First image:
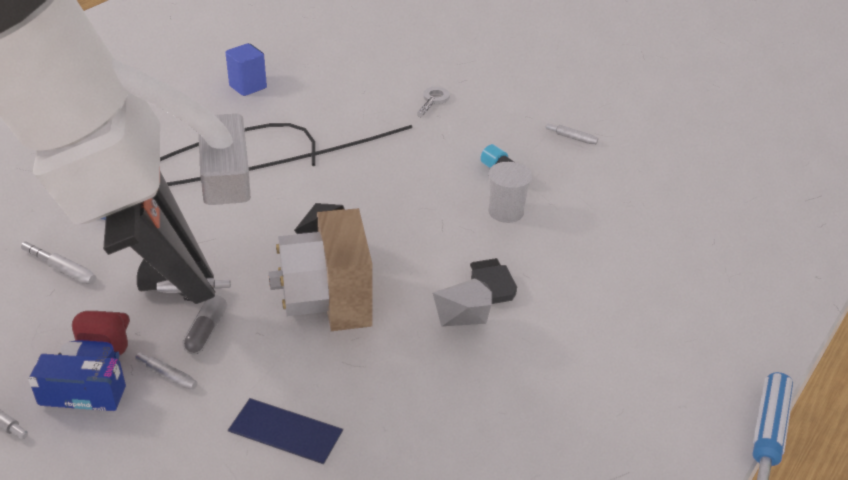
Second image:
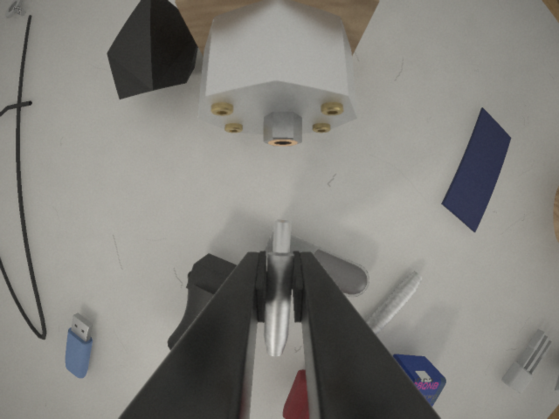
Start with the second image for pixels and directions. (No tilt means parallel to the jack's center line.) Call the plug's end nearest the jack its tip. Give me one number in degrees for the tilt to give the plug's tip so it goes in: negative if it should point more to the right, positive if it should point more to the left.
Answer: +3°
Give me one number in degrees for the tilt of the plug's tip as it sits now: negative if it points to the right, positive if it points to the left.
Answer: -3°
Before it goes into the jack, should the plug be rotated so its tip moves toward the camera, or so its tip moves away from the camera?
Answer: It should be rotated so its tip moves toward the camera.
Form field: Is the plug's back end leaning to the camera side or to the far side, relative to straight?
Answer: The back end leans 2° to the camera side.
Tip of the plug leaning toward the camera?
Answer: No
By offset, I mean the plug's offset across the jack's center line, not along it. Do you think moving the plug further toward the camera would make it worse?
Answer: Yes
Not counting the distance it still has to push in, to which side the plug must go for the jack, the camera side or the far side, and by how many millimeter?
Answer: To the far side, 1 mm.
